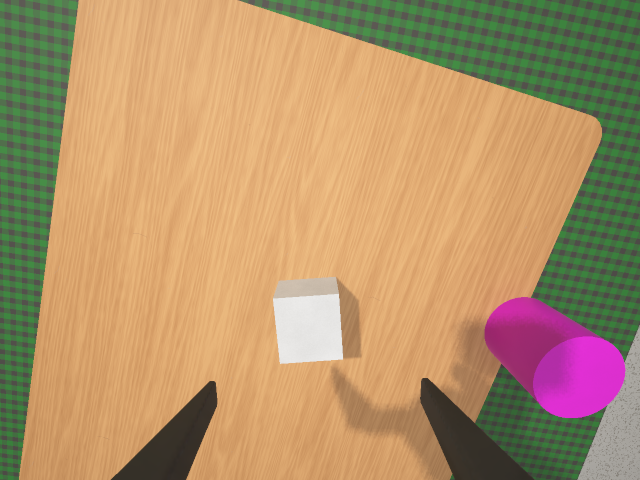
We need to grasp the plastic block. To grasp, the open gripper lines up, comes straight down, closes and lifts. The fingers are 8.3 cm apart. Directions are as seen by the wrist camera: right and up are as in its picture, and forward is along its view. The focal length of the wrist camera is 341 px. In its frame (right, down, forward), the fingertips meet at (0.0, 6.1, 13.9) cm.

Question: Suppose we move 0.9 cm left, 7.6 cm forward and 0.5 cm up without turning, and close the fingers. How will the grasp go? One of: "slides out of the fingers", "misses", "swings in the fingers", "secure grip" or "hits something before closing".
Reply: misses

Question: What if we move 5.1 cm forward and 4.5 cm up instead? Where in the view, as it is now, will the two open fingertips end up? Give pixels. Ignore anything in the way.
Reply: (244, 271) and (393, 269)

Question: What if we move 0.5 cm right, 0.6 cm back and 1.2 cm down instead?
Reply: (225, 429) and (438, 425)

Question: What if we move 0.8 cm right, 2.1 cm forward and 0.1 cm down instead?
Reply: (247, 375) and (424, 372)

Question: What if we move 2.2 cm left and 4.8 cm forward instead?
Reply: (203, 353) and (355, 350)
